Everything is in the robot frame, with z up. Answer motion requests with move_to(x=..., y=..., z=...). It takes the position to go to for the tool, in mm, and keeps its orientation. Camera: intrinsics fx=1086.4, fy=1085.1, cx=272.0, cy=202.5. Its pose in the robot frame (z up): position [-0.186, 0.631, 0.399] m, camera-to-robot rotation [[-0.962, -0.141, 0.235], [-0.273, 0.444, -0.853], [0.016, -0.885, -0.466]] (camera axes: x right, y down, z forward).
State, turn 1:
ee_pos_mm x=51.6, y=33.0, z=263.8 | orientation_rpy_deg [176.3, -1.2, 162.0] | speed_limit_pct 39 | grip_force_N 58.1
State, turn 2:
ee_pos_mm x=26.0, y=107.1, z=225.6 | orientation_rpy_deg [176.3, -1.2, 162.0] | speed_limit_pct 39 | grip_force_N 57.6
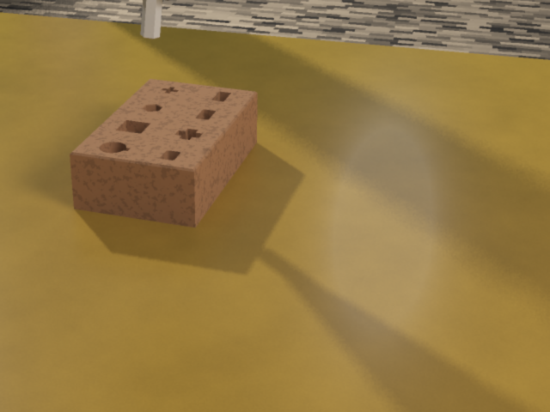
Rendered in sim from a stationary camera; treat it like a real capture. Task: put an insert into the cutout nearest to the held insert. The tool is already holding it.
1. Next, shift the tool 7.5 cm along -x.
move_to(x=-49.0, y=107.1, z=225.6)
